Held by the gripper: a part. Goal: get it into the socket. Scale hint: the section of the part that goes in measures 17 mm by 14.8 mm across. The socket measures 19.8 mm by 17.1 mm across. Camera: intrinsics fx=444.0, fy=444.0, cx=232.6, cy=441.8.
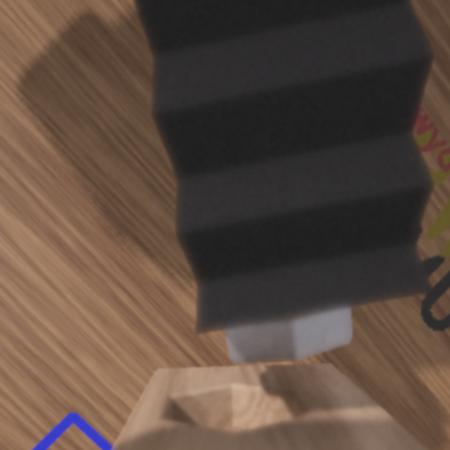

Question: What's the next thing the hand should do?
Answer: Tilt the part's back end 8° right, pivoting on its leading end. Move the part 6.8 mm left and 2.4 mm closer to the camera. Then slide it straight in.
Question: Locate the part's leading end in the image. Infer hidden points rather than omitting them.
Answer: (286, 347)
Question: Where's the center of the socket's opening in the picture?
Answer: (234, 403)
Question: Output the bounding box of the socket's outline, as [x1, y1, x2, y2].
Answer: [165, 385, 304, 428]
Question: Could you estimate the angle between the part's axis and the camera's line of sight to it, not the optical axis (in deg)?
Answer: 78
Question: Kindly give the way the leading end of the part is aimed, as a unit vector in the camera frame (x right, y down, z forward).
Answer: [0.17, 0.91, 0.38]
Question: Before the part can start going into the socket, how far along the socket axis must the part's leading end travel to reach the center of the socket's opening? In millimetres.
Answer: 6.8 mm
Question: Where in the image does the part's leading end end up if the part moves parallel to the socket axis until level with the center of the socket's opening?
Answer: (285, 398)
